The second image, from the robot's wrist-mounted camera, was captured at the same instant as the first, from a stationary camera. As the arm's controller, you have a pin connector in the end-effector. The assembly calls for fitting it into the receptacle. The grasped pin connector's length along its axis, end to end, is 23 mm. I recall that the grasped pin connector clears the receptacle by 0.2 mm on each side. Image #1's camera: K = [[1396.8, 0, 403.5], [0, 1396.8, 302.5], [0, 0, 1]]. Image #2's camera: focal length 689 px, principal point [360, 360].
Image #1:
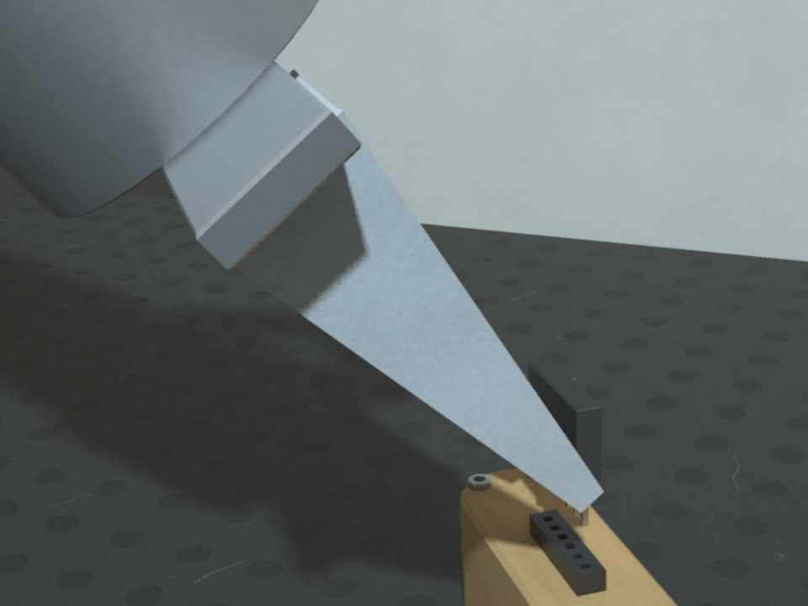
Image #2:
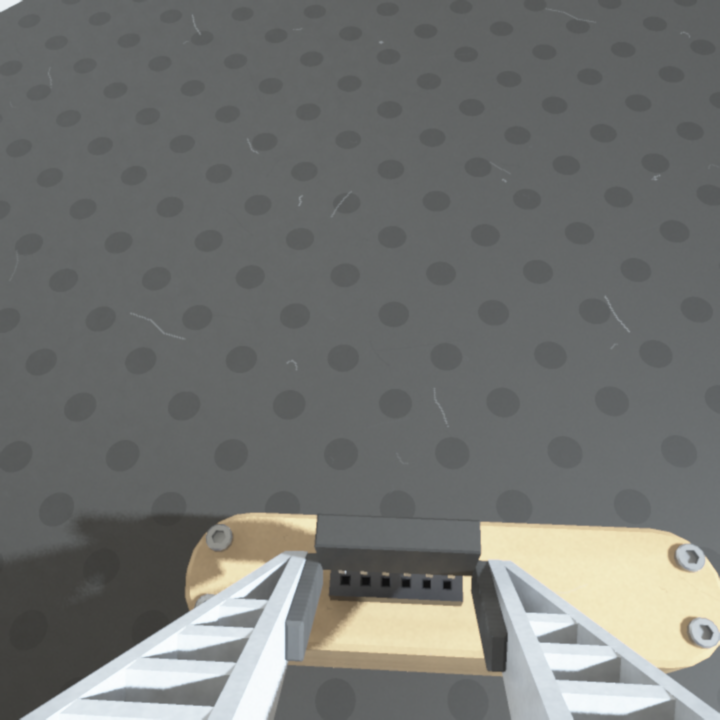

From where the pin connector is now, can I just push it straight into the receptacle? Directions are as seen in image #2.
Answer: Yes. It's lined up and straight, so slide it straight in.
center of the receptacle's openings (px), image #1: [566, 541]
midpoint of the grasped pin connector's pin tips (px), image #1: [565, 501]
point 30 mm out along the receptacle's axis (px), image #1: [564, 388]
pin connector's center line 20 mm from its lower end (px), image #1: [563, 398]
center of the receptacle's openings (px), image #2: [396, 582]
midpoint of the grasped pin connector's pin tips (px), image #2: [396, 572]
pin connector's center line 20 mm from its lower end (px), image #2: [397, 538]
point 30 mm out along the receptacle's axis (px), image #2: [397, 533]
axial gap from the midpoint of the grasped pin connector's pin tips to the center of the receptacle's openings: 8 mm
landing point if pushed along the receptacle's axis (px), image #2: [396, 583]
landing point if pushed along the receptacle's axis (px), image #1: [565, 541]
